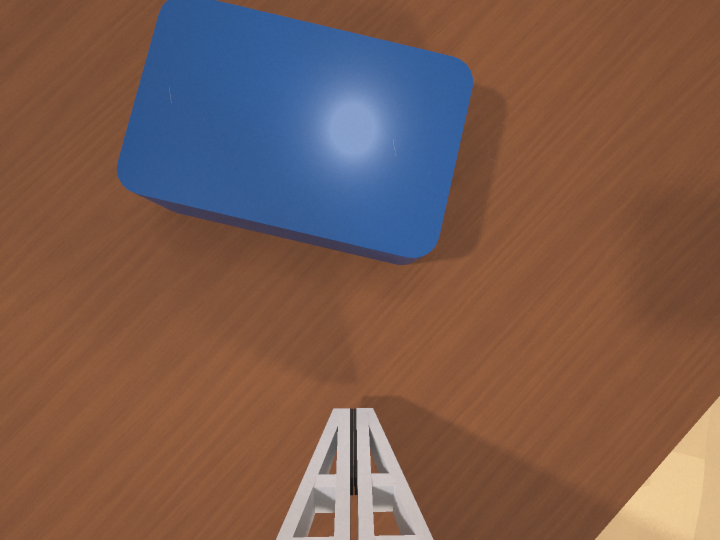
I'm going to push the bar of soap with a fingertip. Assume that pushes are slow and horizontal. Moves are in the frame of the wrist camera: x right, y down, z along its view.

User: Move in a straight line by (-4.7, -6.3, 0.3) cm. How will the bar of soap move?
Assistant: It slides, and turns clockwise by about 15° (seen from above).
